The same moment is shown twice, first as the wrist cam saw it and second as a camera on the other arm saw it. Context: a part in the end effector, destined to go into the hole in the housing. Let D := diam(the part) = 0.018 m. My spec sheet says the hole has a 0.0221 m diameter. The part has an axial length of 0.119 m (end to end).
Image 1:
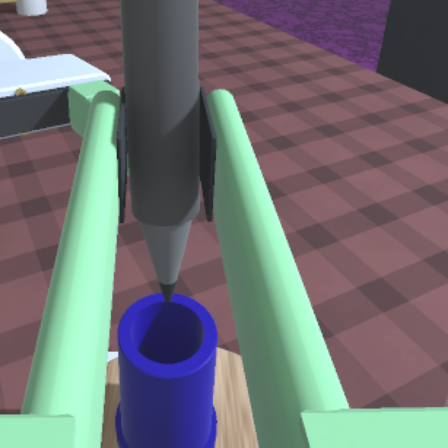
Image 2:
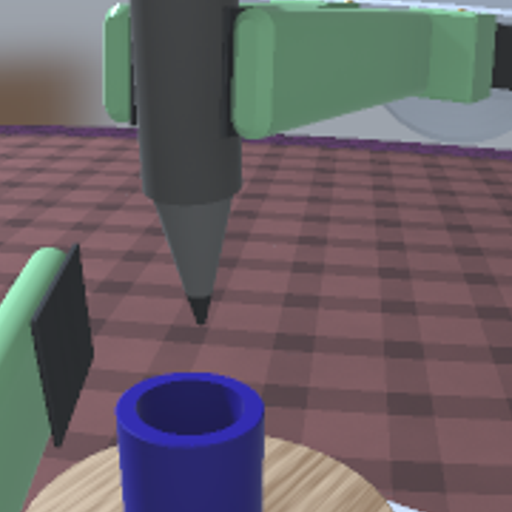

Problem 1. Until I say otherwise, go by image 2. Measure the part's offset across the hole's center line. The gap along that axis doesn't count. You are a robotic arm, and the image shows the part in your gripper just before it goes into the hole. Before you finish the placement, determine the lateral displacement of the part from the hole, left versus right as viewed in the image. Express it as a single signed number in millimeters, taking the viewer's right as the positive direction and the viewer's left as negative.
+2 mm

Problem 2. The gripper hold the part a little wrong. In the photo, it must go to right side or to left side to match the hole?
Left side

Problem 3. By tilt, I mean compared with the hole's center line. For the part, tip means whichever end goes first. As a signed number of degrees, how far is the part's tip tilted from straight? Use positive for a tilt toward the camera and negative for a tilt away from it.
-8°

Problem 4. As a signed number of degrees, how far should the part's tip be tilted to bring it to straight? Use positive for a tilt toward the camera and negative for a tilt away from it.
+8°

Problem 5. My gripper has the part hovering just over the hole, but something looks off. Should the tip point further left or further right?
Further left.

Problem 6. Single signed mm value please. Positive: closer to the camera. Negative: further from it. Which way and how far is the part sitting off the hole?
-3

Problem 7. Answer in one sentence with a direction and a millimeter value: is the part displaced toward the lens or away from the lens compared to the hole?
It is displaced 3 mm away from the lens.
